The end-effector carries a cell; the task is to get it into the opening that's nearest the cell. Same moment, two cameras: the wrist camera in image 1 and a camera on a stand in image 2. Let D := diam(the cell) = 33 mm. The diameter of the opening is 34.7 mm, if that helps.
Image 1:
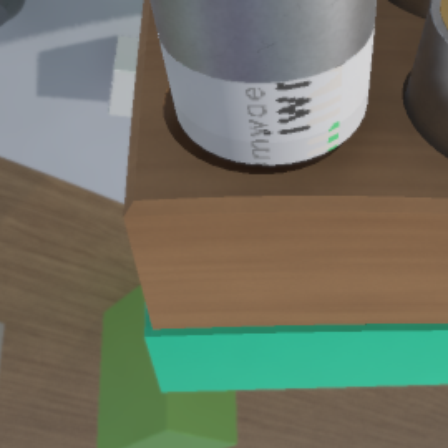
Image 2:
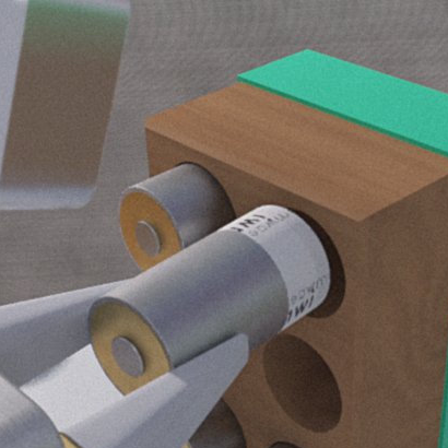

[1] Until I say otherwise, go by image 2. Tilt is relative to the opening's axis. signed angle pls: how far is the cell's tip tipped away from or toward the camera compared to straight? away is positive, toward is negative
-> +3.6°
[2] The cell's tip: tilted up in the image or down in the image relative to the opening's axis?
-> up
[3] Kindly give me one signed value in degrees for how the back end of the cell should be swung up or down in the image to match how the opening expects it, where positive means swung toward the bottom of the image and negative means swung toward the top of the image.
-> -3.3°
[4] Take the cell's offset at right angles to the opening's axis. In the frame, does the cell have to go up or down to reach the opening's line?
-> It has to go down in the frame.
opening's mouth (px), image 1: (259, 102)
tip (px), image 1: (270, 95)
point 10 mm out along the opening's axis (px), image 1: (260, 61)
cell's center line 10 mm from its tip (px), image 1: (267, 52)
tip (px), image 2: (285, 258)
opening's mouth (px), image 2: (301, 263)
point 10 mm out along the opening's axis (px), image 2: (276, 277)
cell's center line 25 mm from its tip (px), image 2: (226, 295)
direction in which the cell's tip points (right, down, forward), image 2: [0.67, -0.44, 0.60]
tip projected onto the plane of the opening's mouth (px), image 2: (297, 252)
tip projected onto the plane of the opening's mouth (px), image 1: (269, 114)
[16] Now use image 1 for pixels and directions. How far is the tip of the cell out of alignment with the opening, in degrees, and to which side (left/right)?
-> 4.9 degrees, right
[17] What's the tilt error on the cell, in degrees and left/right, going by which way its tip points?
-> 4.9° right
